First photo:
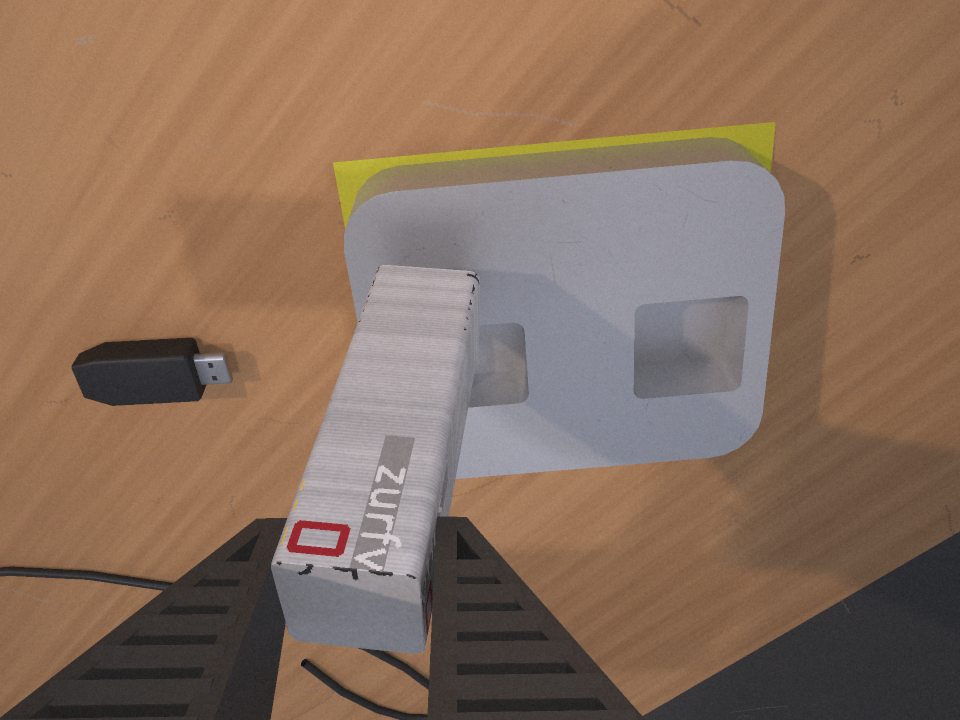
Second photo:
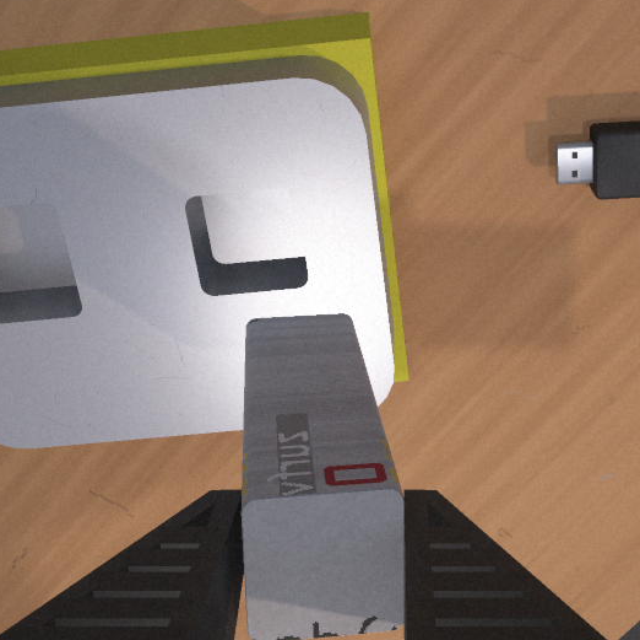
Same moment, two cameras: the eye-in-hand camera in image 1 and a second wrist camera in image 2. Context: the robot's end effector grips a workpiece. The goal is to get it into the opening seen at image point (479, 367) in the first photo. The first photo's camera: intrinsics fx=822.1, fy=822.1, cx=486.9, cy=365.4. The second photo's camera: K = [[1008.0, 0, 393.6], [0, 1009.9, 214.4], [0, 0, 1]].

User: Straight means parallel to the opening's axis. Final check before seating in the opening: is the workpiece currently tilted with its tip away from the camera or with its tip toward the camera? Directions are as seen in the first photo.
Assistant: It is tilted with its tip 10° toward the camera.
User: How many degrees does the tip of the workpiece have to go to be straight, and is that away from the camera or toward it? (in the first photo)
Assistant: 10°, away from the camera
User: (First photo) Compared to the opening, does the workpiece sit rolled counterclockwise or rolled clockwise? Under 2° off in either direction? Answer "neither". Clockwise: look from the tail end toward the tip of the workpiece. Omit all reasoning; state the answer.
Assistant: Clockwise
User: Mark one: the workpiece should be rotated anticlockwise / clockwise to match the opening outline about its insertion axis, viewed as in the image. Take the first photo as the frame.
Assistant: anticlockwise
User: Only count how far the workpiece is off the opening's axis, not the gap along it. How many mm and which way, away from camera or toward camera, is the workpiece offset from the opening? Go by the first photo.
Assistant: 18.9 mm toward the camera.
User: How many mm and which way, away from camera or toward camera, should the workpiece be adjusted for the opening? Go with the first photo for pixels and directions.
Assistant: 18.9 mm away from the camera.
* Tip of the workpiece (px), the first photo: [429, 309]
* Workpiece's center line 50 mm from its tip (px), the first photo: [372, 527]
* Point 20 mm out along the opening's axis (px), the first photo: [481, 423]
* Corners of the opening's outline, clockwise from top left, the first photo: [426, 330], [523, 321], [529, 402], [437, 410]
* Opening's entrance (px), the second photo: [247, 243]
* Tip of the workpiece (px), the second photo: [301, 365]
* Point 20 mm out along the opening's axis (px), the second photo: [231, 296]
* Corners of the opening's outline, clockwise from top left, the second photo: [182, 197], [294, 186], [310, 287], [202, 297]
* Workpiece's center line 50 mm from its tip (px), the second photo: [318, 509]
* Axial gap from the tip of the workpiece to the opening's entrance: 10.3 mm
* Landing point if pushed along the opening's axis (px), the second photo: [305, 336]
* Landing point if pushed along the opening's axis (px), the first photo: [431, 284]
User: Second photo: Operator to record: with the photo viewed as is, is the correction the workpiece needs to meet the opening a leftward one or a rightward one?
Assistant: Leftward
